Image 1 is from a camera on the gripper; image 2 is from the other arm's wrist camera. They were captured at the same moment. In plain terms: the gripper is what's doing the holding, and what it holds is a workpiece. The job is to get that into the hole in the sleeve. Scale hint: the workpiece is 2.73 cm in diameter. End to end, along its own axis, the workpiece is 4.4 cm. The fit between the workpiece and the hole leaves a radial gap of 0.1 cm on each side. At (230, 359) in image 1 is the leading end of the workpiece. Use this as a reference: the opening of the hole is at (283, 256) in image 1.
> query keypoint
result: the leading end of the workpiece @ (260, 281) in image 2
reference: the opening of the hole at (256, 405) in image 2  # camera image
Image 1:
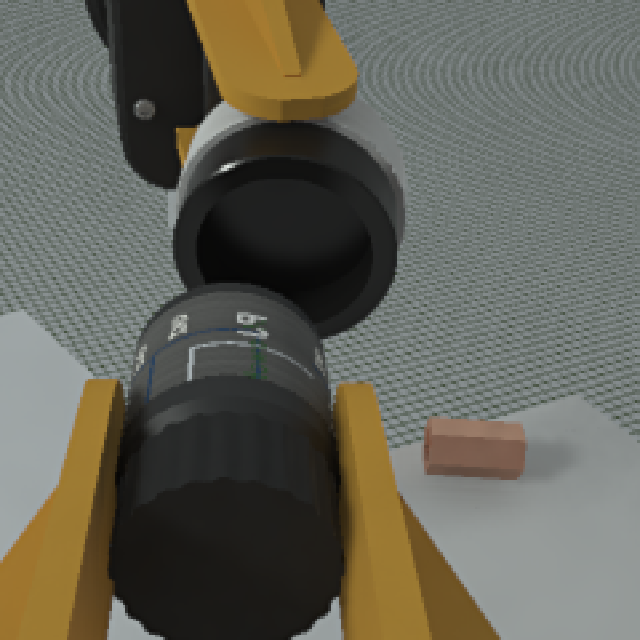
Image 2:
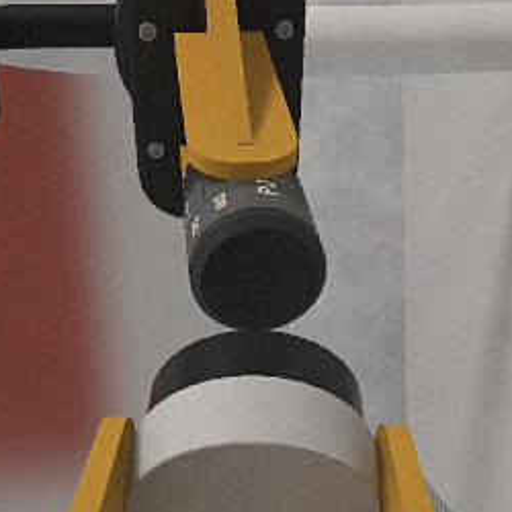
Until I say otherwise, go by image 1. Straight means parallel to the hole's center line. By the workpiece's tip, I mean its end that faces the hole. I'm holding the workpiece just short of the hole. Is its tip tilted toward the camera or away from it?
Away from the camera.

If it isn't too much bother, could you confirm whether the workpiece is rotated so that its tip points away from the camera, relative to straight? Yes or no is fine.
Yes
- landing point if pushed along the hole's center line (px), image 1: (250, 254)

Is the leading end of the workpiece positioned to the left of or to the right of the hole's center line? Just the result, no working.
left

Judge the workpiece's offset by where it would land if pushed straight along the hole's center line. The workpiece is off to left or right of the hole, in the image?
Left
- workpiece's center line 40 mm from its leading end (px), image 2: (240, 187)

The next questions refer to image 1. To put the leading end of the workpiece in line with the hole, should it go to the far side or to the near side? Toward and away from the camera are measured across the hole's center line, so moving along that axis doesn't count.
near side

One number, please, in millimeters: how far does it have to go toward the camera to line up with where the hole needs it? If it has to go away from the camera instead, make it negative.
+0.7 mm

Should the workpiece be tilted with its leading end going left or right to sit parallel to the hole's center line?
right

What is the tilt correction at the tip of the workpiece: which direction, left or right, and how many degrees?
Right, 6°
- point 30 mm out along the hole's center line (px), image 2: (259, 294)
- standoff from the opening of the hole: 27.5 mm
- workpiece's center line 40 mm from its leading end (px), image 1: (226, 549)
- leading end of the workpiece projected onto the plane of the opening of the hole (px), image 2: (257, 384)
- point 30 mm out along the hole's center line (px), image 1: (266, 373)
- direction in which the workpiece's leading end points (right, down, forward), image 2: [0.12, 0.65, -0.75]
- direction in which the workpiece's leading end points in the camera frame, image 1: [0.00, -0.52, 0.86]

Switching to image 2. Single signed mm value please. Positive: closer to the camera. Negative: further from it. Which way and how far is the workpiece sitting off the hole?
5.4

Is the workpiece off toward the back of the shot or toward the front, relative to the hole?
Toward the front
